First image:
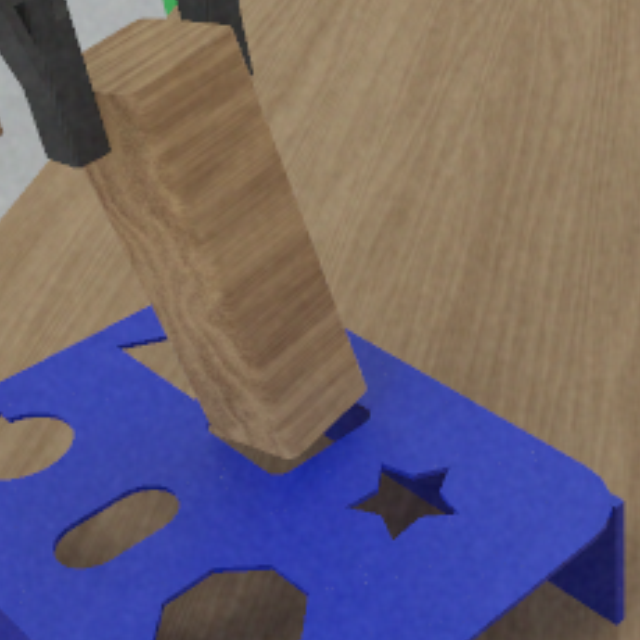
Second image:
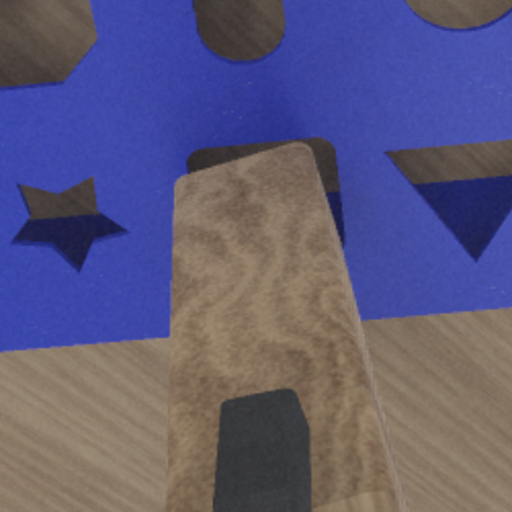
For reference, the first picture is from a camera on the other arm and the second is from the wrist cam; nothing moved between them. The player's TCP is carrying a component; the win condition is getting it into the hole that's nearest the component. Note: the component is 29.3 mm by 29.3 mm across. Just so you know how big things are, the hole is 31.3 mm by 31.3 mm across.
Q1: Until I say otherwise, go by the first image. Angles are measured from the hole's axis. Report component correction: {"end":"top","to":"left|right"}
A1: {"end":"top","to":"right"}

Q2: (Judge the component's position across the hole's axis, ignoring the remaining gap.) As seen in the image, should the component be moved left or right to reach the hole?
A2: Left

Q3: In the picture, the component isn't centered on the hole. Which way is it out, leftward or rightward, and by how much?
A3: Rightward, 1 mm

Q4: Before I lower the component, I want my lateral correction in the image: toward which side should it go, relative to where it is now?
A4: The left.

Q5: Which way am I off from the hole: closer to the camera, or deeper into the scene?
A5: Closer to the camera.

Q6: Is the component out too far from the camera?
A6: No

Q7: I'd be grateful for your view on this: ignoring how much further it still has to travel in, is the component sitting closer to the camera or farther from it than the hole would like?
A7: closer

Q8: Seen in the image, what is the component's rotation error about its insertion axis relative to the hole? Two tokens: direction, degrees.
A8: anticlockwise 9.3

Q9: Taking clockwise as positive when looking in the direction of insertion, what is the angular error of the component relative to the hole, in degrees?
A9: -9.3°

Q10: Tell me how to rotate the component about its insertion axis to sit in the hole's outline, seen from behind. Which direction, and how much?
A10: Clockwise, 9.3 degrees
